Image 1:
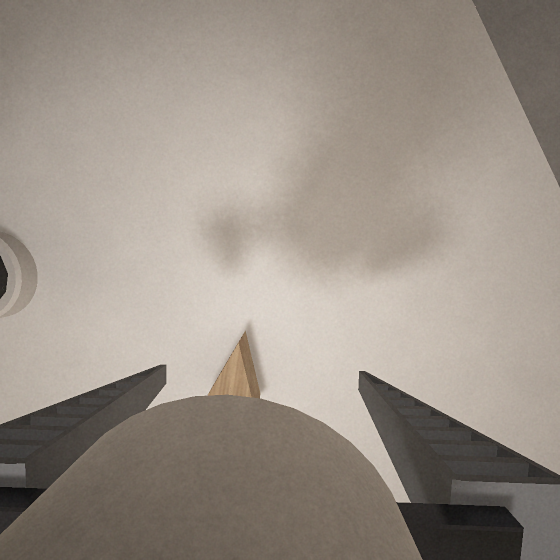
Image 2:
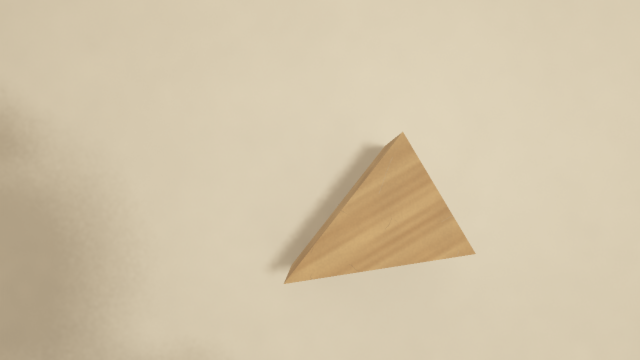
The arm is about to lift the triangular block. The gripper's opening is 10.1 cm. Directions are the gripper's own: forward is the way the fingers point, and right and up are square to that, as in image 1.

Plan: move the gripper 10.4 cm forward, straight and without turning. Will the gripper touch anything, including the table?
No.

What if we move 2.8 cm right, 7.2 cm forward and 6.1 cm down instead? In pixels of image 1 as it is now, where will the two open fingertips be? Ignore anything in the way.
(239, 410) and (365, 414)

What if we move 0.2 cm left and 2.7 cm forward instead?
(181, 355) and (342, 360)
